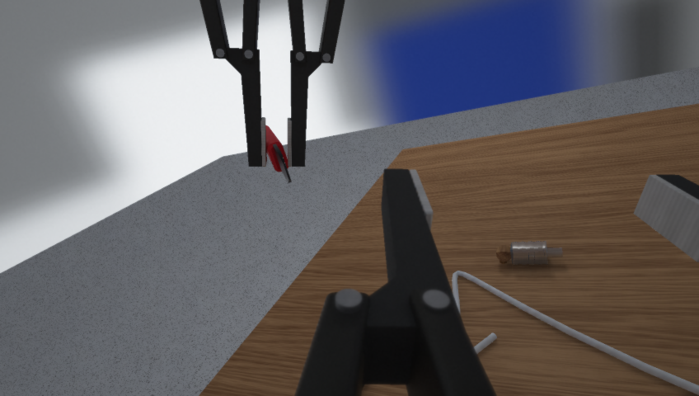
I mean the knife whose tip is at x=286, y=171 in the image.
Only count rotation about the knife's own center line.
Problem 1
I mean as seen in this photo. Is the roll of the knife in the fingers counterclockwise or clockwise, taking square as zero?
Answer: counterclockwise

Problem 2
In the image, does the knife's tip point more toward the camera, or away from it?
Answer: toward

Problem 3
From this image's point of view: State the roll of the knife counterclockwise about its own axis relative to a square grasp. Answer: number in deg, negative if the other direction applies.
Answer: 18
